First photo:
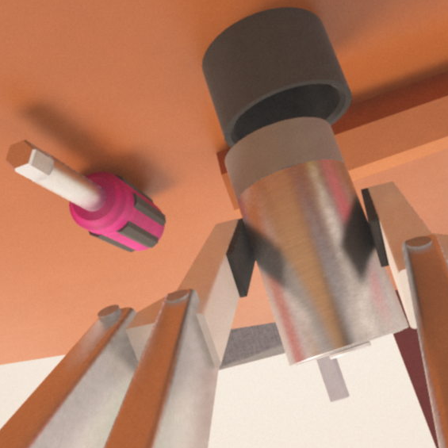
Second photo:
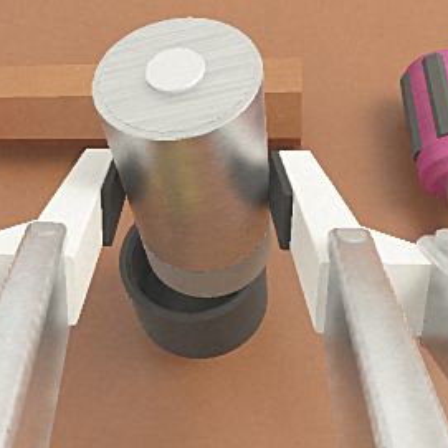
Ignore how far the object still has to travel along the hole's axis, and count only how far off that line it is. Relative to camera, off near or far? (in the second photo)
Near
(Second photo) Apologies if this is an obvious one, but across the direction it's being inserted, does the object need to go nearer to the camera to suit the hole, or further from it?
further
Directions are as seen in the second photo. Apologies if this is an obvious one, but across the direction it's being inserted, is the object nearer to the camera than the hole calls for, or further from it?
nearer
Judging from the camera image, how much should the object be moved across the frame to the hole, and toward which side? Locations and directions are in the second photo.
5.4 mm toward the left
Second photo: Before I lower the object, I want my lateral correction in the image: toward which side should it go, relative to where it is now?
The left.
